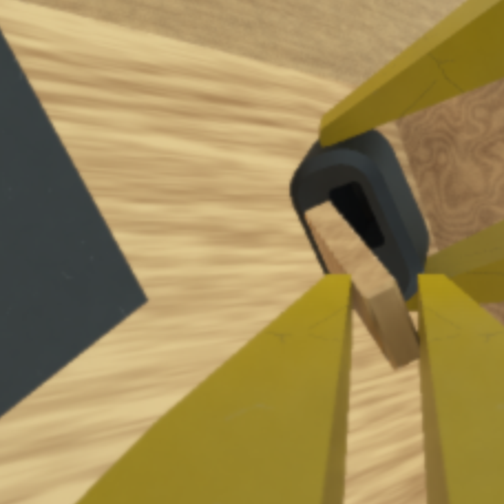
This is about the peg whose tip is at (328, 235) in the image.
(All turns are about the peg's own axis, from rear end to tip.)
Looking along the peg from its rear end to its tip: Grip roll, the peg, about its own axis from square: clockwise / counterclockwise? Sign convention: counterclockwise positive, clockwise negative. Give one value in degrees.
22
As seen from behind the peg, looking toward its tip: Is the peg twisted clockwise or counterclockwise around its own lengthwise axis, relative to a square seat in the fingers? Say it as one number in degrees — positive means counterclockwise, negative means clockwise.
22
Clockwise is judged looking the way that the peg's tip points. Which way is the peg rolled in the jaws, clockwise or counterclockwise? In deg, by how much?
counterclockwise, 22°
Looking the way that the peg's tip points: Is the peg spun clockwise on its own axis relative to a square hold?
no
